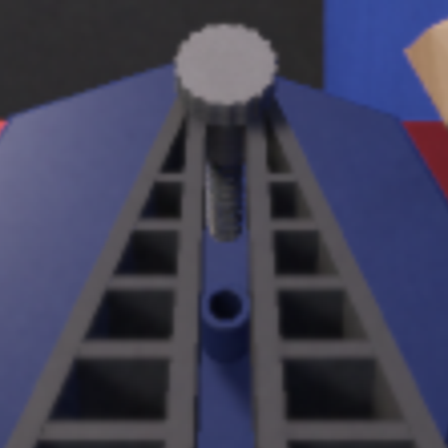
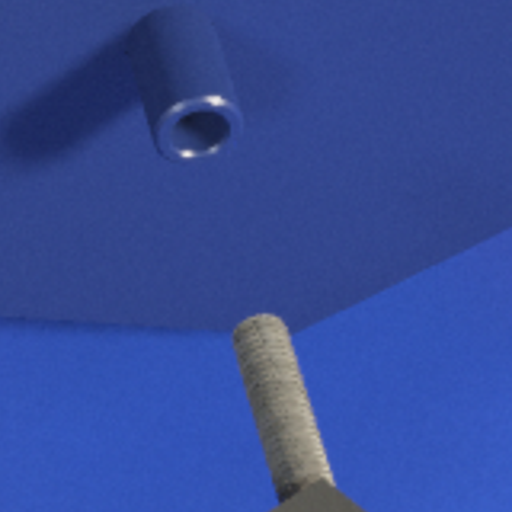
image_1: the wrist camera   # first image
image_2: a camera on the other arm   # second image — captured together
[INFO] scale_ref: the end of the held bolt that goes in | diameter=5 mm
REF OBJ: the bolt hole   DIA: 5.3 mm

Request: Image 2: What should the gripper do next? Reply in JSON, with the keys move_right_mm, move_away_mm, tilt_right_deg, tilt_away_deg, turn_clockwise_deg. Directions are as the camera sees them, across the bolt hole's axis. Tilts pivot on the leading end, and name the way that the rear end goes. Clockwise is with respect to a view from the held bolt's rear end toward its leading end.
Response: {"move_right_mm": 0.1, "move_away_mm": 0.0, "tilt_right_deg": 0, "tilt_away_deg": 0, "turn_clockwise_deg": 0}
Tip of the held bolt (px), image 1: (226, 228)
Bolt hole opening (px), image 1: (225, 305)
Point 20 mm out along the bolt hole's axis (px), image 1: (225, 244)
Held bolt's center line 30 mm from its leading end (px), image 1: (226, 107)
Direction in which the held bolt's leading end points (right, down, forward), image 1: [0.00, 0.57, 0.82]
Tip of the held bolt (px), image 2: (258, 332)
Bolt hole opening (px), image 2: (199, 134)
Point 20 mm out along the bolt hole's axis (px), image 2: (247, 292)
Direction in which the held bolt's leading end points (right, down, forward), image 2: [-0.24, -0.75, 0.62]
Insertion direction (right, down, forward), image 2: [-0.24, -0.75, 0.62]
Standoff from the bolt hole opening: 24.7 mm
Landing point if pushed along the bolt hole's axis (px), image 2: (198, 134)
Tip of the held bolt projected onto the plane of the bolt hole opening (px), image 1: (226, 305)
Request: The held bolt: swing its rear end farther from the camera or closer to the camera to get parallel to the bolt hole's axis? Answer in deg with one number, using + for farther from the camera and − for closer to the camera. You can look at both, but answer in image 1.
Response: 0
